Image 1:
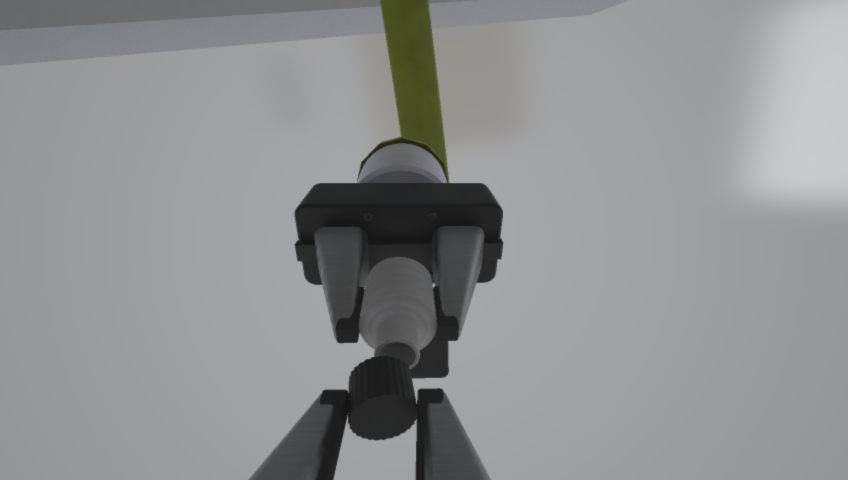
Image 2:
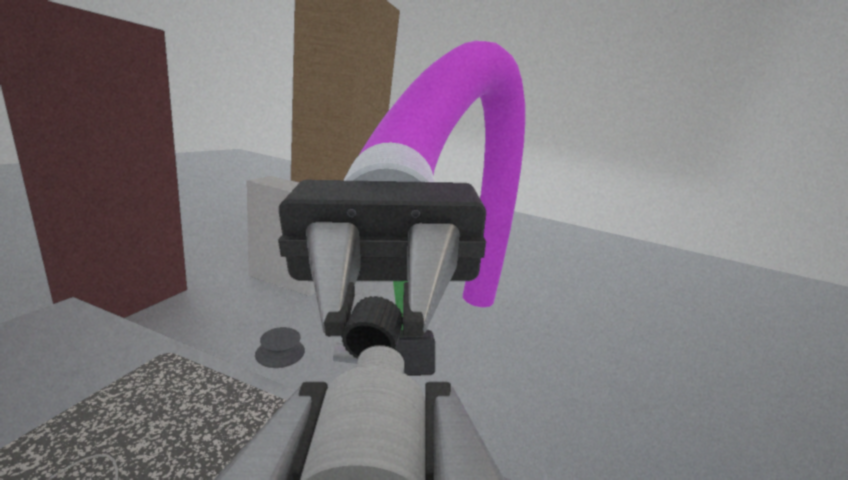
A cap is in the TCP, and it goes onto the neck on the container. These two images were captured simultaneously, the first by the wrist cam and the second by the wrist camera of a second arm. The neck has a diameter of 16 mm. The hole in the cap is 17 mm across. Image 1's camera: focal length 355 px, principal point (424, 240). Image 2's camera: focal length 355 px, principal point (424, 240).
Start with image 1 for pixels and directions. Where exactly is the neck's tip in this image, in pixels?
(396, 356)

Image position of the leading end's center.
(380, 378)

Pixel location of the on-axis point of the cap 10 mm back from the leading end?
(382, 404)

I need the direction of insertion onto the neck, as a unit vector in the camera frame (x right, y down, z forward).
[-0.04, -0.45, 0.89]

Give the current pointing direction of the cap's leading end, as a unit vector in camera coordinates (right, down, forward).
[-0.18, -0.47, 0.86]

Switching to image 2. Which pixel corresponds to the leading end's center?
(368, 343)

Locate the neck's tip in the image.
(381, 363)

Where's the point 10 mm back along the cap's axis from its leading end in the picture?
(375, 324)

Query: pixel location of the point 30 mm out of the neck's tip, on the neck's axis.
(388, 309)

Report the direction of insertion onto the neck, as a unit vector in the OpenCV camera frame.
[0.00, 0.45, -0.89]

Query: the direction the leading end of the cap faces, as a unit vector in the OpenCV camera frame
[-0.13, 0.48, -0.87]

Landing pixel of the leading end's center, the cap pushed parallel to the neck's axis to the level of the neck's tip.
(365, 359)

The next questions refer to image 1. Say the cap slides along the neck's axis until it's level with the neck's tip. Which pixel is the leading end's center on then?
(381, 360)

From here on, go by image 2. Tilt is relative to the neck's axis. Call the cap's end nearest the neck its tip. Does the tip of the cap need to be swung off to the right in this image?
Yes.

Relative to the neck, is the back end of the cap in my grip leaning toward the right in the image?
Yes

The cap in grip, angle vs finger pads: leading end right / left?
left

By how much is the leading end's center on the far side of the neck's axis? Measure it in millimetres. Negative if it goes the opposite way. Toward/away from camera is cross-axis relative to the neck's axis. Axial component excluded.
-1

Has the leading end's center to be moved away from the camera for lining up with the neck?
yes
